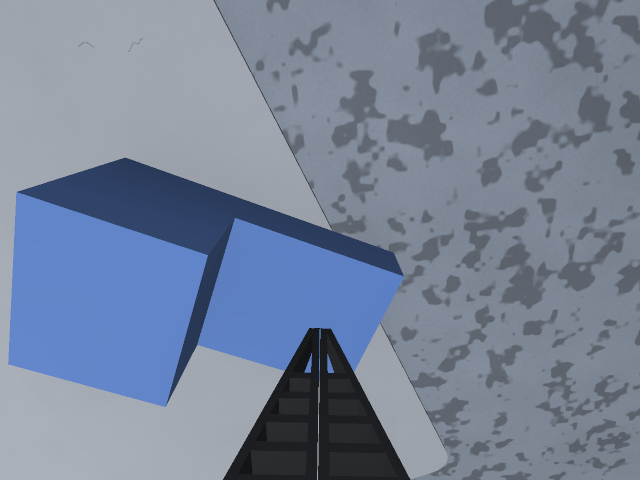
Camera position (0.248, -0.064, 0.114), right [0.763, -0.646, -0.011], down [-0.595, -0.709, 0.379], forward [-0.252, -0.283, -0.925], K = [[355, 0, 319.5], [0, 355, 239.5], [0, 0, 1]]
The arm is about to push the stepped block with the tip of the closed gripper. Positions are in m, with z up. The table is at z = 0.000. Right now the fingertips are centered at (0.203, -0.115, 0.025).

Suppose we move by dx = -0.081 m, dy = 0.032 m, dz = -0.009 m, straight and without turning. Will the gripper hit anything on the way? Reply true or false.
true

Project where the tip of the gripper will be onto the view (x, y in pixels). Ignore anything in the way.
(92, 382)
